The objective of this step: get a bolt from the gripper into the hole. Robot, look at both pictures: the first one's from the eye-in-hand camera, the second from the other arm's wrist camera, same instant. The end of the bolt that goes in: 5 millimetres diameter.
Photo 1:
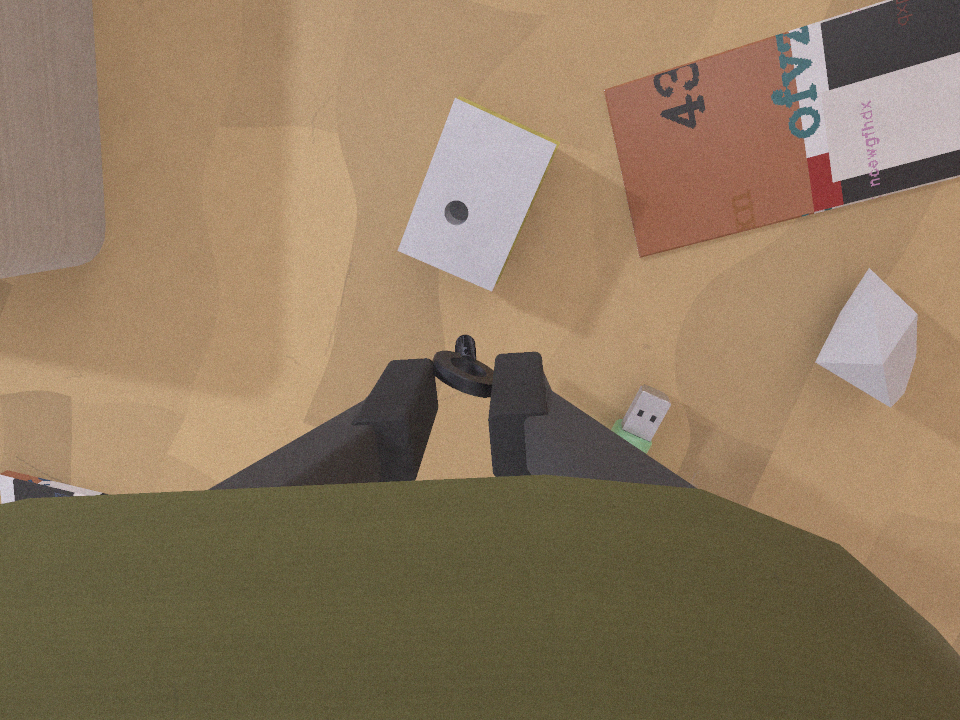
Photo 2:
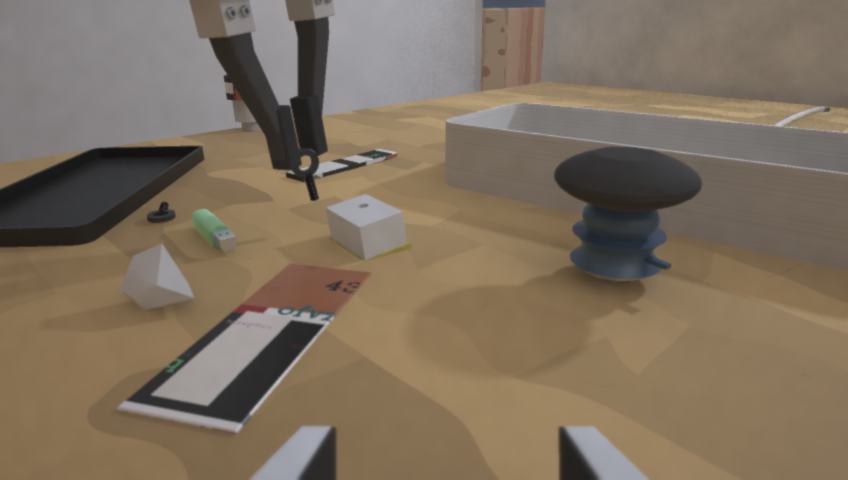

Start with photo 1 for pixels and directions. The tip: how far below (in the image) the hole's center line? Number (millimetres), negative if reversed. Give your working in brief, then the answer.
Tip at (465, 343), hole at (456, 212)
Gap along the axis ≈ 0.6 mm
Pushed straight in, it lands at (465, 342)
Its miss has a component of 129.8 px toward the bottom of the picture
Scale that way ≈ 4.15 px/mm
Offset = 129.8 / 4.15 = 31.3 mm
=> +31.3
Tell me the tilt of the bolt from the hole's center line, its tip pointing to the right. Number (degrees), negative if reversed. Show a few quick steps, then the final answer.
Tip at (465, 343)
20 mm back along its center line: (465, 371)
If it were straight, that would be at (457, 371)
The difference has a component of 8.4 px to the right
At about 4.65 px/mm, that's 8.4 / 4.65 = 1.8 mm
Its tail end leans asin(1.8 / 20) = 5° that way, so its tip points to the left
=> -5
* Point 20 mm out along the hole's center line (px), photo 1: (446, 222)
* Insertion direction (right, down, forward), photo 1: [0.05, -0.33, 0.94]
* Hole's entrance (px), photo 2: (363, 205)
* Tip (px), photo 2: (314, 199)
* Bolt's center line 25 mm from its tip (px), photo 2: (302, 155)
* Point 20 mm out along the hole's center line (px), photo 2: (357, 168)
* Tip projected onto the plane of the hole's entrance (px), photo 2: (314, 200)
